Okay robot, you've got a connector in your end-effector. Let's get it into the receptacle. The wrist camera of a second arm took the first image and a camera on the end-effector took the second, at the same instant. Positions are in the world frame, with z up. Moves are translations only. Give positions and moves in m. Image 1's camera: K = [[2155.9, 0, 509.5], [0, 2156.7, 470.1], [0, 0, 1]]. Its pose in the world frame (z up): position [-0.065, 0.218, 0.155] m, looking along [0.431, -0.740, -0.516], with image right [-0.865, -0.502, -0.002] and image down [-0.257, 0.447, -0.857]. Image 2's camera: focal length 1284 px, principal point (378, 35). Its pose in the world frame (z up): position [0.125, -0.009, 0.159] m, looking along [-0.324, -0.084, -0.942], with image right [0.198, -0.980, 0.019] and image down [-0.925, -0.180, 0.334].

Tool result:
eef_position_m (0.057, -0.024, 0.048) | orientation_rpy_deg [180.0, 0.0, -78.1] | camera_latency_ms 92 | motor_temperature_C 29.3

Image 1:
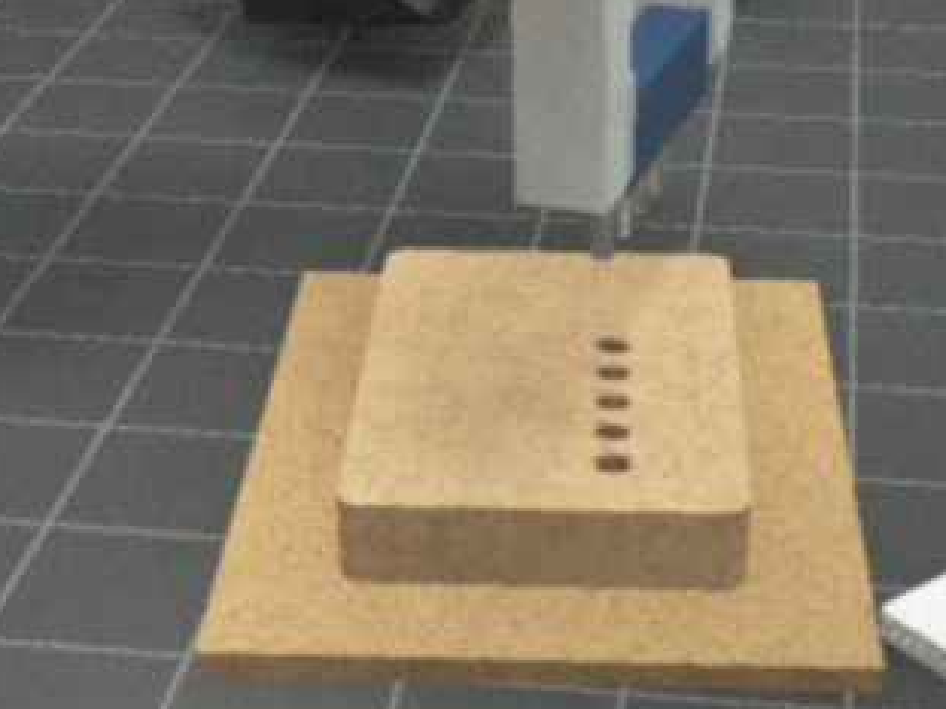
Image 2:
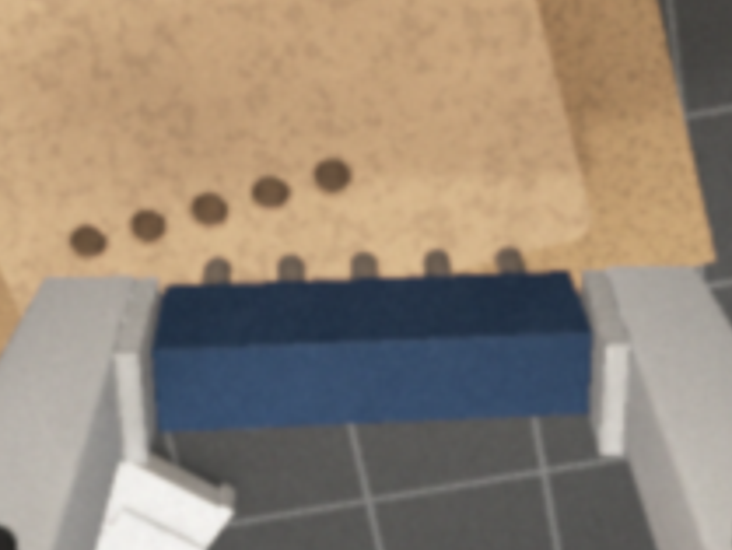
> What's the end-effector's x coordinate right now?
0.057
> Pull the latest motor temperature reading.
29.3 C
